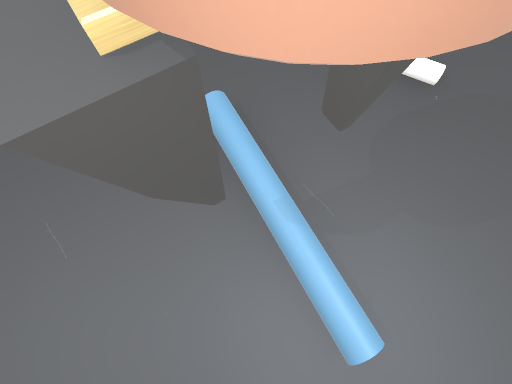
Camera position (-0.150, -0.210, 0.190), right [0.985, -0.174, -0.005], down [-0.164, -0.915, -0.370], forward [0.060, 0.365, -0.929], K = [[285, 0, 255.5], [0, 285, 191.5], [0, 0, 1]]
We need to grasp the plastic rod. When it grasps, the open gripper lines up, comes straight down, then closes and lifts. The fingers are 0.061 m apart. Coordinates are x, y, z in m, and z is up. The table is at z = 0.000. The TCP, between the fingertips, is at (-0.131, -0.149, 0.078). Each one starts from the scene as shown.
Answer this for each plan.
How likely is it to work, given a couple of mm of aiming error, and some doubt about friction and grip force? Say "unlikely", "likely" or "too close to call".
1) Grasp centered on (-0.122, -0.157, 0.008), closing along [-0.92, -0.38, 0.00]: likely
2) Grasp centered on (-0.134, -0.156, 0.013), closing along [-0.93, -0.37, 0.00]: likely
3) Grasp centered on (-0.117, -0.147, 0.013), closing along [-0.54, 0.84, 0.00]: unlikely
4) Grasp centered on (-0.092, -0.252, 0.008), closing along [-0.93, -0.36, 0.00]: too close to call
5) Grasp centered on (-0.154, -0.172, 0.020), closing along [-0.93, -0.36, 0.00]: unlikely
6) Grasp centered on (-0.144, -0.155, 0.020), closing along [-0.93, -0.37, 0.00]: unlikely
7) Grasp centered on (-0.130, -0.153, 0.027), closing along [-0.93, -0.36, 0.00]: unlikely
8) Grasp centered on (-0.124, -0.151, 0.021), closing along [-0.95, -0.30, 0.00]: unlikely
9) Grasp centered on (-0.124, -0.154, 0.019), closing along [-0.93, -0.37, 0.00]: unlikely
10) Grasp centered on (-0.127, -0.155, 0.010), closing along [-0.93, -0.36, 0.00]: likely
